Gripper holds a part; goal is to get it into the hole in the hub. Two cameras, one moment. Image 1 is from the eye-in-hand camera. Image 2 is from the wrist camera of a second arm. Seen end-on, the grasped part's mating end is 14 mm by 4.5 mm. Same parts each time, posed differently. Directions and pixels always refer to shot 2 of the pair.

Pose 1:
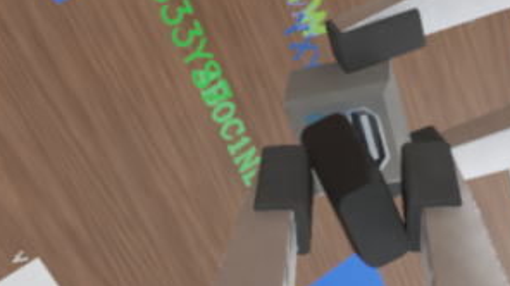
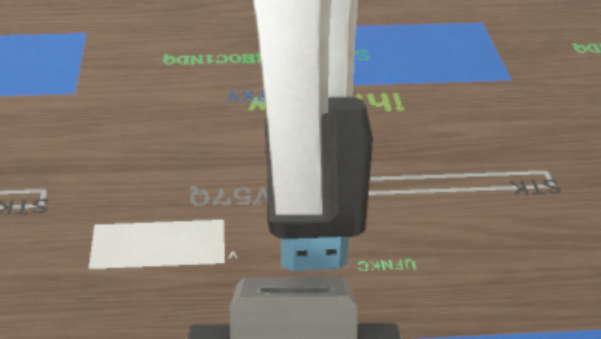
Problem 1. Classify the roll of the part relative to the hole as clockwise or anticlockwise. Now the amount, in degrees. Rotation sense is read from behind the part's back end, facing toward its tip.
anticlockwise, 7.2°
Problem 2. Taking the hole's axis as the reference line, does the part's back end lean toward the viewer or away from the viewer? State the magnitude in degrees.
toward, 17.9°
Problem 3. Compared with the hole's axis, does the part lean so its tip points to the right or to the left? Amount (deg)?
left, 2.0°
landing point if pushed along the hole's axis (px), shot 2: [314, 282]
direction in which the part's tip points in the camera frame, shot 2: [-0.01, 0.85, 0.52]

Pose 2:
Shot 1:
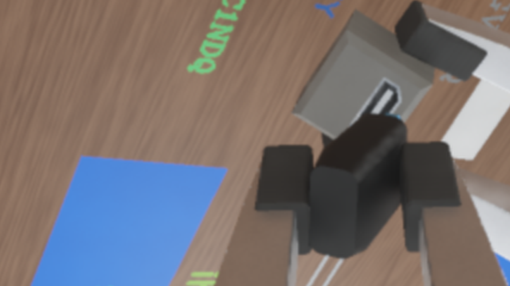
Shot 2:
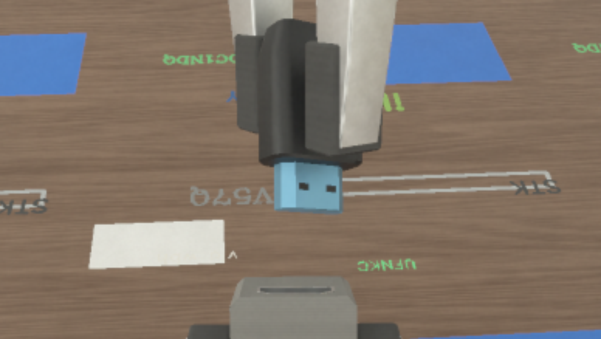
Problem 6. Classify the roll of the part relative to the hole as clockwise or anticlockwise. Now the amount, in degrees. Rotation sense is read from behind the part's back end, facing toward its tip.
anticlockwise, 30.6°
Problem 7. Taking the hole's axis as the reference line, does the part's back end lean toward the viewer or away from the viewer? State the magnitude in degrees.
away, 14.5°
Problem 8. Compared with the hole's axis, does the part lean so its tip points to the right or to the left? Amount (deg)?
right, 0.4°
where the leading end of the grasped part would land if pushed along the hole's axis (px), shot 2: [311, 295]
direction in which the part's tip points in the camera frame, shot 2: [0.01, 1.00, -0.02]

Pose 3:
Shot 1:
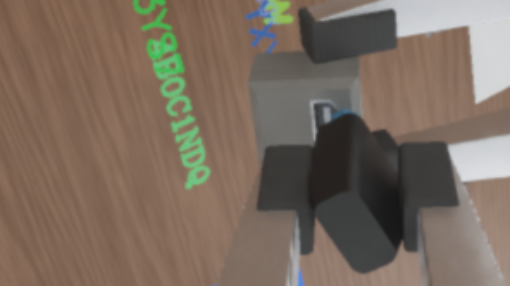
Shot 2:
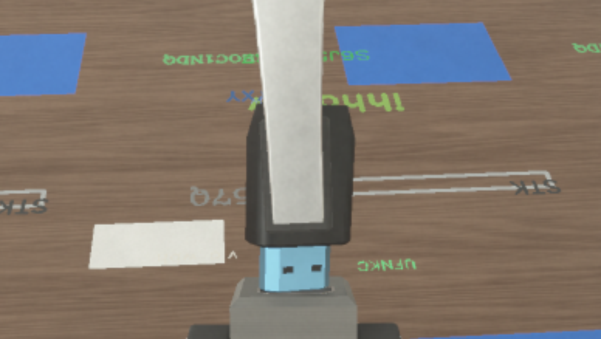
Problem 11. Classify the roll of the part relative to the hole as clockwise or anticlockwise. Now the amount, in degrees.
anticlockwise, 26.4°
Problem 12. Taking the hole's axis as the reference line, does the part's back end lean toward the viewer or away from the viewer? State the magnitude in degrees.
away, 0.8°
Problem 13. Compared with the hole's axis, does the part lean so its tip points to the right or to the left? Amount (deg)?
left, 2.3°
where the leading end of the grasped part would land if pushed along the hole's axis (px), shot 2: [296, 297]
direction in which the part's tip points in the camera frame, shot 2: [-0.02, 0.98, 0.22]

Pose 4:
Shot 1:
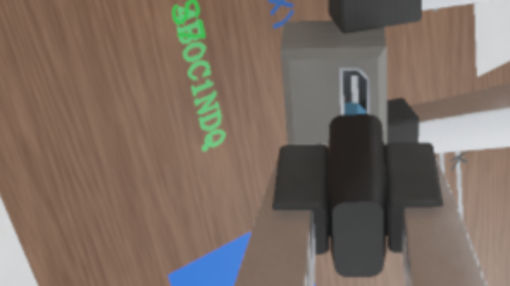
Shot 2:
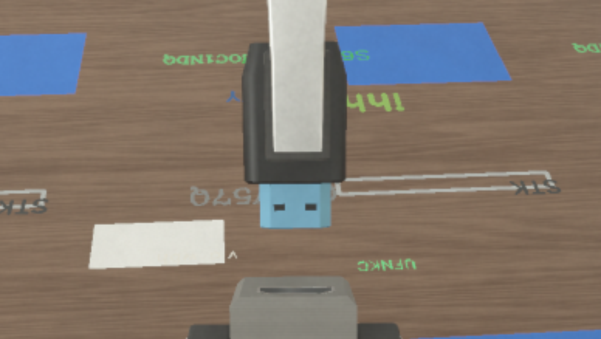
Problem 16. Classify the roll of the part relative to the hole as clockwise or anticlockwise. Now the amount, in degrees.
0.0°
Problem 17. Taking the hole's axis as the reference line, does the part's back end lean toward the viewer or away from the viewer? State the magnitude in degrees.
0.0°
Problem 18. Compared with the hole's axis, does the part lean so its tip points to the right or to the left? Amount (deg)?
0.0°
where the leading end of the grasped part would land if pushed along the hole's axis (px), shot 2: [295, 290]
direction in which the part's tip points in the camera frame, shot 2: [0.02, 0.97, 0.23]
